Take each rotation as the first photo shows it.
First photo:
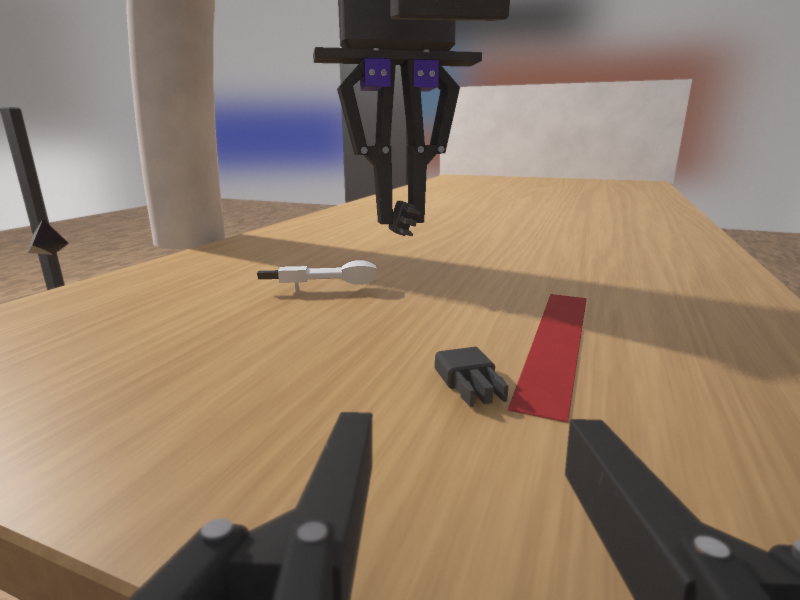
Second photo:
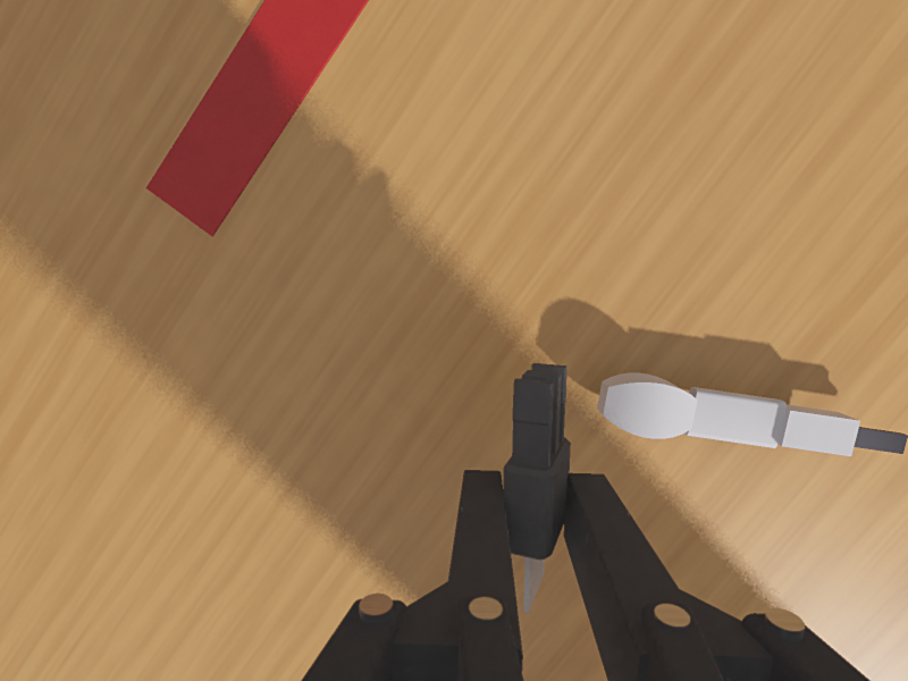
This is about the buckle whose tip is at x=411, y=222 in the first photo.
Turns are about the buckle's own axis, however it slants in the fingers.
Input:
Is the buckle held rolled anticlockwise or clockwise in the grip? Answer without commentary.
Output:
Clockwise
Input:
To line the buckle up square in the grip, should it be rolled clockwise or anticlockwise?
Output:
Anticlockwise
